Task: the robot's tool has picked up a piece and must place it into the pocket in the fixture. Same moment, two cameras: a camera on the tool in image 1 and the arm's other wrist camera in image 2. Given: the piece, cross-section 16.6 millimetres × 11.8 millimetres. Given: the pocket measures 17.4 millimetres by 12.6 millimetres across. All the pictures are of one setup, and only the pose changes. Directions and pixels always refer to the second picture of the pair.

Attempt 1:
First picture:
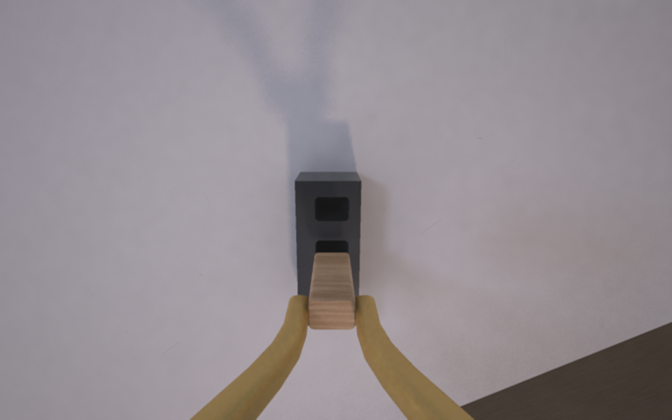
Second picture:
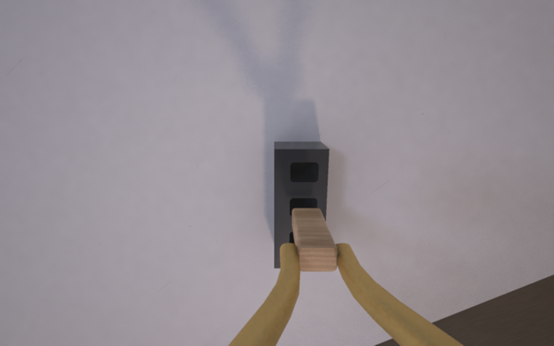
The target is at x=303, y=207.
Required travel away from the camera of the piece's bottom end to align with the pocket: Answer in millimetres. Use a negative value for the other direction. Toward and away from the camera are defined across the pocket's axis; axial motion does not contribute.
0.0
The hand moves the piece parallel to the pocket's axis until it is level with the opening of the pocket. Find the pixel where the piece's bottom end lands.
x=303, y=207

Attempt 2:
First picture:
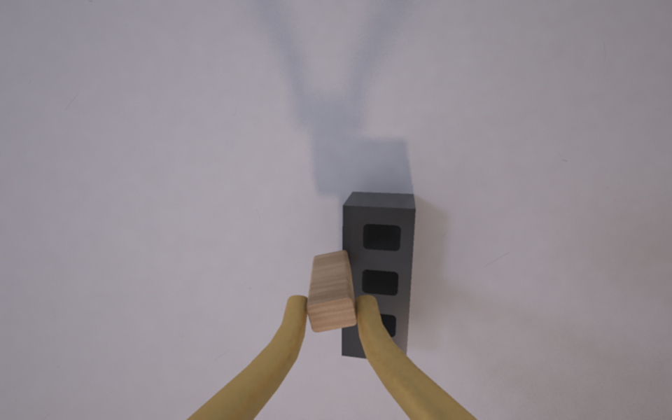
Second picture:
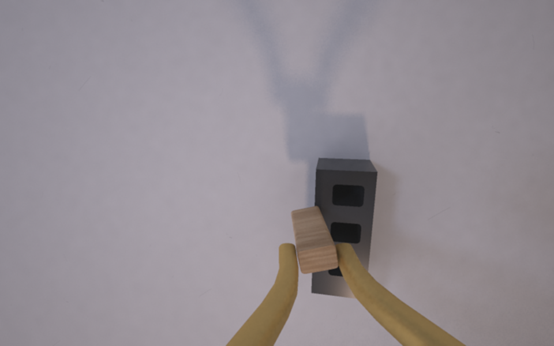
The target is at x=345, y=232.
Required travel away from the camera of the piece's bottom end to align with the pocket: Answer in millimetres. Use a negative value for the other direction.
9.3
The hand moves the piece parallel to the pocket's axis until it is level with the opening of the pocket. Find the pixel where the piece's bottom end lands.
x=306, y=214

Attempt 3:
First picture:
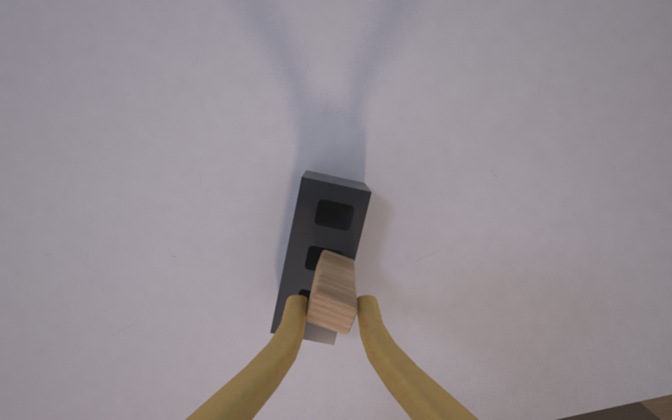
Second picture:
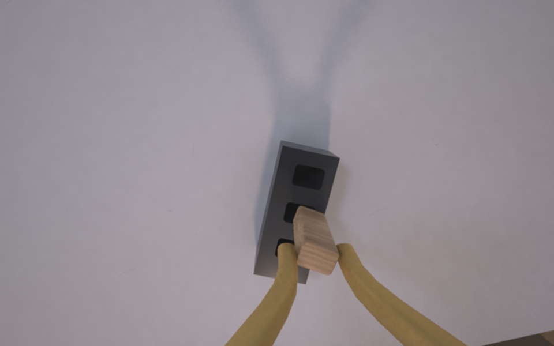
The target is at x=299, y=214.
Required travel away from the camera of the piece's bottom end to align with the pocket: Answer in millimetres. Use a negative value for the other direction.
-3.3
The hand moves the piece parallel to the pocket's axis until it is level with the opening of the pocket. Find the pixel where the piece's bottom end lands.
x=308, y=217
